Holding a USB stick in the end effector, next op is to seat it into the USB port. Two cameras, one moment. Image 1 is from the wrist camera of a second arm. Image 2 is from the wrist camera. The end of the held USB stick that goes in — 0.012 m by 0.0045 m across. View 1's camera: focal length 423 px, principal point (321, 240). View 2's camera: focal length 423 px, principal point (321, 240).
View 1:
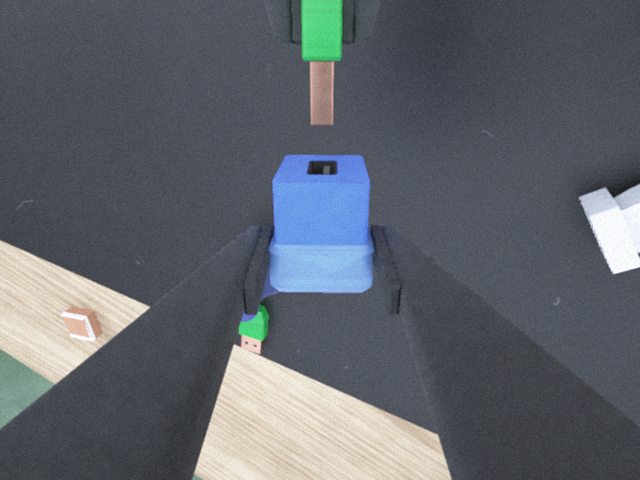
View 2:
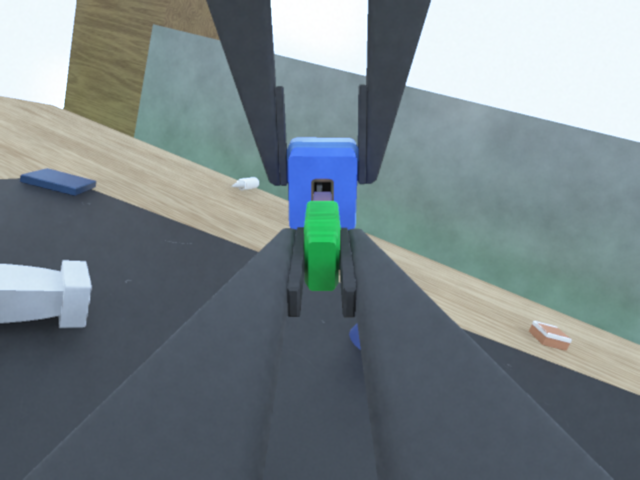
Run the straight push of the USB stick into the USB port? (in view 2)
Yes. It's lined up and straight, so slide it straight in.
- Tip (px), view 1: (322, 121)
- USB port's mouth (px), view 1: (322, 167)
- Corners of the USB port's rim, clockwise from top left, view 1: (312, 161), (333, 161), (333, 174), (309, 174)
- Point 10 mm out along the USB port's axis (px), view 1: (322, 120)
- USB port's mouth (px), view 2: (322, 202)
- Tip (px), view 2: (322, 213)
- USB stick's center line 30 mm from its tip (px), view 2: (321, 262)
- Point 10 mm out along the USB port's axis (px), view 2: (322, 214)
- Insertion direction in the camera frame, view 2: [0.00, -0.38, 0.92]
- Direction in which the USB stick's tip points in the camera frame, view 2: [0.00, -0.38, 0.92]
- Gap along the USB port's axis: 9.7 mm
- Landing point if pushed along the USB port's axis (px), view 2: (322, 202)
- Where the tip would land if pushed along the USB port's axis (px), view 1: (322, 167)
